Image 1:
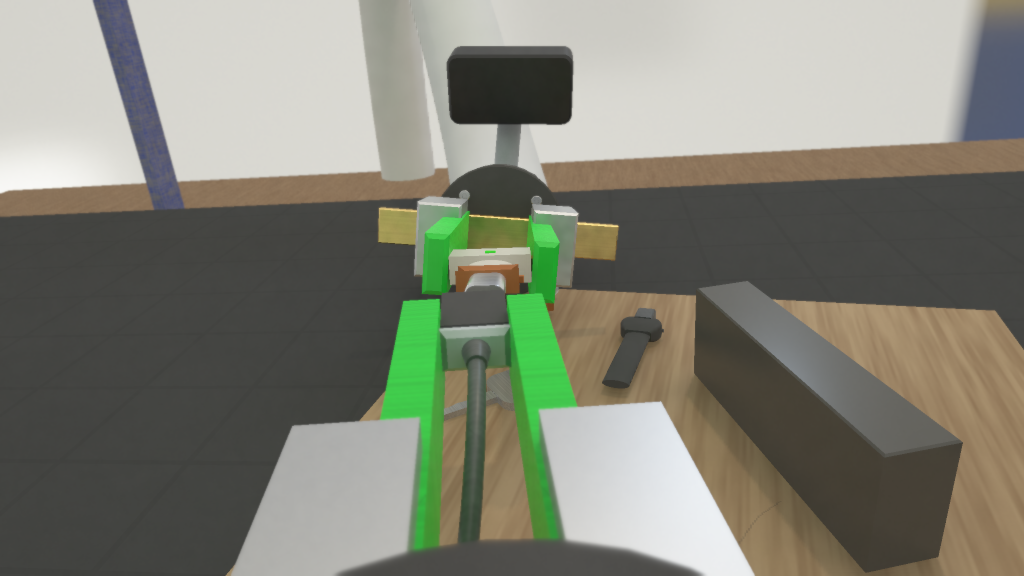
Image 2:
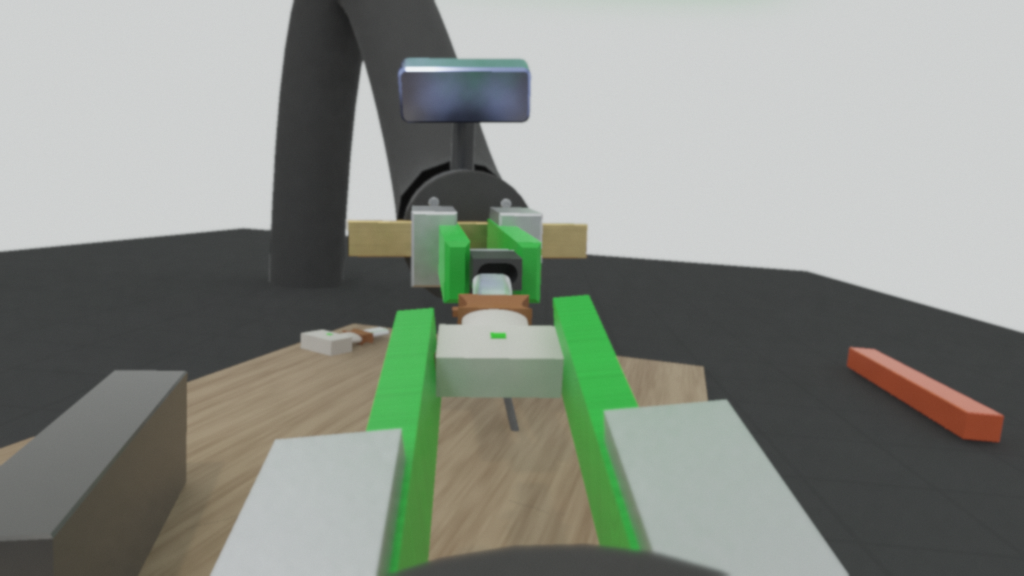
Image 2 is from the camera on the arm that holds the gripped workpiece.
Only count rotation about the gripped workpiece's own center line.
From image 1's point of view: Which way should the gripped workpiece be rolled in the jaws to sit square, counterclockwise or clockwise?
Clockwise
